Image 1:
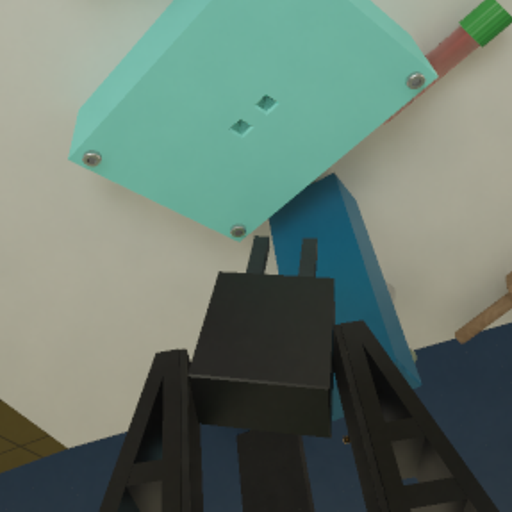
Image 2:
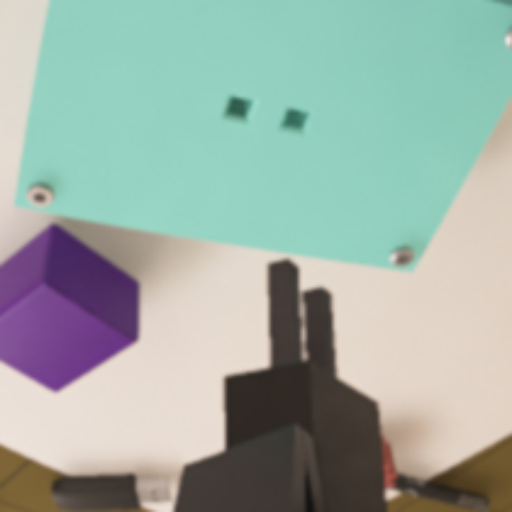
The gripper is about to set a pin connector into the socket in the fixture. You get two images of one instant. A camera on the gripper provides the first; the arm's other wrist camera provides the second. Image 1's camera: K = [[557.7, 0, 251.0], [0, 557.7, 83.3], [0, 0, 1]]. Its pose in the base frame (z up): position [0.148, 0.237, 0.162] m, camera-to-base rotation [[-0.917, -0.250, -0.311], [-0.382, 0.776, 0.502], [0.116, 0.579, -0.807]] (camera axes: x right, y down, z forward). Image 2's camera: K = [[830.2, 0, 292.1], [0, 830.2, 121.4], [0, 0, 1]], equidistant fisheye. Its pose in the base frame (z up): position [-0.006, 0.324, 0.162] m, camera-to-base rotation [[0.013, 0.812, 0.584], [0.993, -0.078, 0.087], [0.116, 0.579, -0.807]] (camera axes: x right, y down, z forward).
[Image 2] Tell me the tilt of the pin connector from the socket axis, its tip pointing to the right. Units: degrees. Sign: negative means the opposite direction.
6

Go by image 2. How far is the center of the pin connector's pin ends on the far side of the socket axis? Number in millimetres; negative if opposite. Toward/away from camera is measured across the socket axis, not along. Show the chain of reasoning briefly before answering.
Image 2: tip at (300, 278), socket at (268, 115)
Image 1: tip at (286, 242), socket at (253, 116)
Let g be the gap along the axis, d the offset away from image 2's camera, and s the offset to the right in image 2
s ≈ 0.9 mm
In image 2 it looks 25.7 mm out along the axis: 0.58 g + 0.81 d = 25.7
In image 1 it looks 32.2 mm out along the axis: 0.64 g - 0.33 d + 0.7 s = 32.2
Solving: g = 48.0 mm, d = -2.6 mm
Answer: -2.6

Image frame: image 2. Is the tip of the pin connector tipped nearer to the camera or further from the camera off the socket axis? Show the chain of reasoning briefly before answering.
If it were straight, the pin connector would be seen about 47° from end-on
It's seen about 66° from end-on
Its rear end leans 66 - 47 = 19° further from the camera, so its tip points nearer to the camera
Answer: nearer

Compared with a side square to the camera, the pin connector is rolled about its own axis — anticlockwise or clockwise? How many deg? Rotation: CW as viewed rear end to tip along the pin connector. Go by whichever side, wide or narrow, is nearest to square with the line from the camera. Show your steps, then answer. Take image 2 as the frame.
Across its tip, its midline runs from (290, 281) to (311, 276)
Square to the camera, that would run from (289, 279) to (312, 278)
So it's rolled about 25° anticlockwise
Answer: anticlockwise, 25°

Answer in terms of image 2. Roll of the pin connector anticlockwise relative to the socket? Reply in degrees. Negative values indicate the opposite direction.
-43

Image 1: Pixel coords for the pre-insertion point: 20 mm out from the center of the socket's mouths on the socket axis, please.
(262, 160)

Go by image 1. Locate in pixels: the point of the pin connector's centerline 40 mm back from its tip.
(262, 387)

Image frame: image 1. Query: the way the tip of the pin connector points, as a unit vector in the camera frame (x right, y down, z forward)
[0.16, -0.41, 0.90]

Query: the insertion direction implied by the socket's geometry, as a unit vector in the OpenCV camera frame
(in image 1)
[-0.12, -0.58, 0.81]

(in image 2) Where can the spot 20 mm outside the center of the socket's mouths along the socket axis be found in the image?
(278, 178)

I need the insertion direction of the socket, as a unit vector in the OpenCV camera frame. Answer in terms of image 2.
[-0.12, -0.58, 0.81]

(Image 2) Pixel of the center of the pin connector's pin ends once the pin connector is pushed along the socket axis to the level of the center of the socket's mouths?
(270, 103)

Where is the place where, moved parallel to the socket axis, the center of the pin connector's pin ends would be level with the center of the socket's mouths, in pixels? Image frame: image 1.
(261, 120)

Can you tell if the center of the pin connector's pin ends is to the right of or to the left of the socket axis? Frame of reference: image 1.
right

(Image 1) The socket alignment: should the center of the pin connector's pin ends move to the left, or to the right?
left
